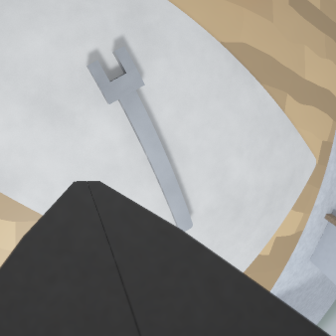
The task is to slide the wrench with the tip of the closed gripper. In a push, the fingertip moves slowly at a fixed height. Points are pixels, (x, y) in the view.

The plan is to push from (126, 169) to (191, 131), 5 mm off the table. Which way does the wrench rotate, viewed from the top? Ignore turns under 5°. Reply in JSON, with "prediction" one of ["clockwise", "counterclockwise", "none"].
{"prediction": "counterclockwise"}
